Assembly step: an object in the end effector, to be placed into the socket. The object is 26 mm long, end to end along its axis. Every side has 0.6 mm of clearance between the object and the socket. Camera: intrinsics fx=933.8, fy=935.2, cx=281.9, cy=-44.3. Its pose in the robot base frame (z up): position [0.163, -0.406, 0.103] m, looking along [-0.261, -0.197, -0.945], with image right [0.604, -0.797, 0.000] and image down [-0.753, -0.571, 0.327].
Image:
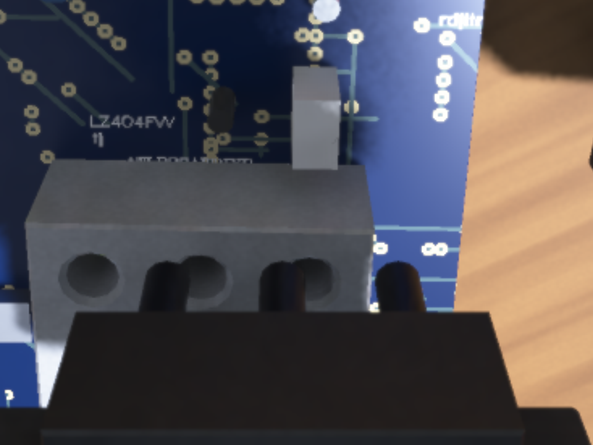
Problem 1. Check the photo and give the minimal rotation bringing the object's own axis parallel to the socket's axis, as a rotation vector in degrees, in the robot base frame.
[0, 0, 0]

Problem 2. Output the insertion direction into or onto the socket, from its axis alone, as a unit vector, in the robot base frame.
[0.00, 0.00, -1.00]

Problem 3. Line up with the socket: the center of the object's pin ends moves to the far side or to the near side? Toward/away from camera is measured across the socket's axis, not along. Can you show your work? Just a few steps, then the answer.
Leading end at (282, 326), socket at (200, 326)
Gap along the axis ≈ 4.6 mm
Pushed straight in, it lands at (282, 297)
Its miss has a component of 32.8 px to the near side
Scale that way ≈ 7.34 px/mm
Offset = 32.8 / 7.34 = 4.5 mm
So: Far side

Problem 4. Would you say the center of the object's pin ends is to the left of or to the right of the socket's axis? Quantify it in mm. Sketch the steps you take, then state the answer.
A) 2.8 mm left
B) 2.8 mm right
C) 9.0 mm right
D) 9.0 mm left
Leading end at (282, 326), socket at (200, 326)
Gap along the axis ≈ 4.6 mm
Pushed straight in, it lands at (282, 297)
Its miss has a component of 80.1 px right
Scale that way ≈ 8.94 px/mm
Offset = 80.1 / 8.94 = 9.0 mm
So: C

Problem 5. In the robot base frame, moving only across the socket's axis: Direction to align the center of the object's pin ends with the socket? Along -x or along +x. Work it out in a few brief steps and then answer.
Move right ≈ -9.0 mm, along [0.55, -0.83, 0.00]
Move to the far side ≈ 4.5 mm, along [-0.83, -0.55, 0.00]
x: -9.0 × 0.55 + 4.5 × -0.83 = -8.7 mm
So: -x
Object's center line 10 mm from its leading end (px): (282, 399)
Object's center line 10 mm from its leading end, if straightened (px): (282, 399)
